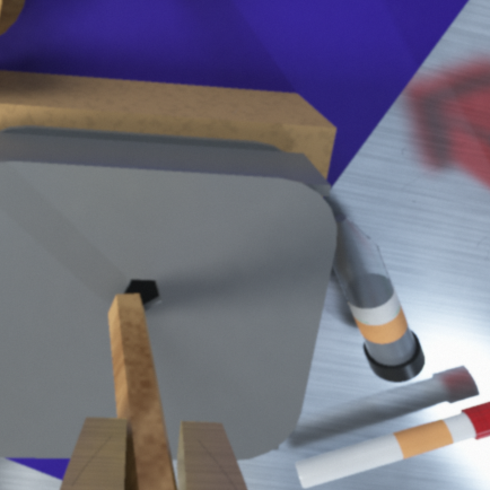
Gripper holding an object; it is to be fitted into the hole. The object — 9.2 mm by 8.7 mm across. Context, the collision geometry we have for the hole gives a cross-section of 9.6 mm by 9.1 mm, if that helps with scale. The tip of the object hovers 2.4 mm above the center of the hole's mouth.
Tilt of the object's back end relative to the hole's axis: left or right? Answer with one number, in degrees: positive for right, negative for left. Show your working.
Tip at (126, 307)
30 mm back along its center line: (141, 408)
If it were straight, that would be at (129, 409)
The difference has a component of 11.8 px right
At about 5.14 px/mm, that's 11.8 / 5.14 = 2.3 mm
Its back end leans asin(2.3 / 30) = 4° that way, so its tip points left
=> +4
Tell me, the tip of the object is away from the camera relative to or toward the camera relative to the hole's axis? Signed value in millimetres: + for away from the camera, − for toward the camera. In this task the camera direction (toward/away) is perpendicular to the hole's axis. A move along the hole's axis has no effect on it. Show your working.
Tip at (126, 307), hole at (142, 294)
Gap along the axis ≈ 2.4 mm
Pushed straight in, it lands at (126, 301)
Its miss has a component of 5.2 px away from the camera
Scale that way ≈ 3.4 px/mm
Offset = 5.2 / 3.4 = 1.5 mm
=> +1.5
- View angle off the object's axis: 38 deg
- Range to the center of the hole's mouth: 14.6 cm
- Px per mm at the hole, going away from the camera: 3.4
